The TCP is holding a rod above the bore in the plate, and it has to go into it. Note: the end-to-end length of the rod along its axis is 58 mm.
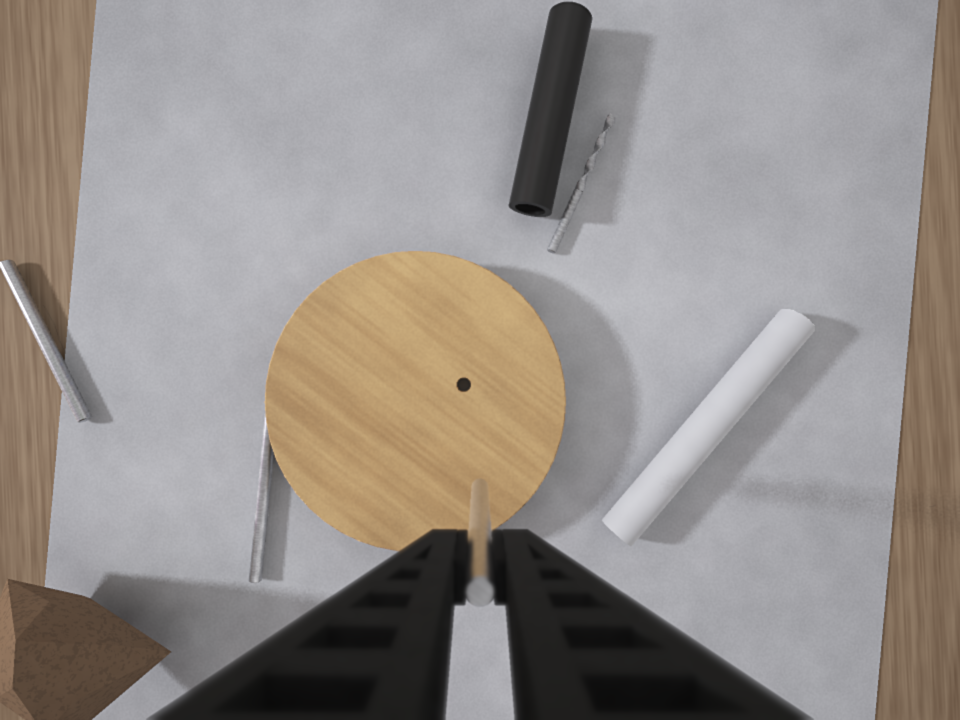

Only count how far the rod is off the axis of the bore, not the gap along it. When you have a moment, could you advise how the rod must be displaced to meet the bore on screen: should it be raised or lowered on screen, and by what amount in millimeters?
Raised, 23.9 mm

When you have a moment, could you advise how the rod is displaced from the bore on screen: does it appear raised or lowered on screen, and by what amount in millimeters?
Lowered, 23.9 mm

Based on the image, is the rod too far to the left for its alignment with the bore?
No

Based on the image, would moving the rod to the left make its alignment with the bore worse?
No
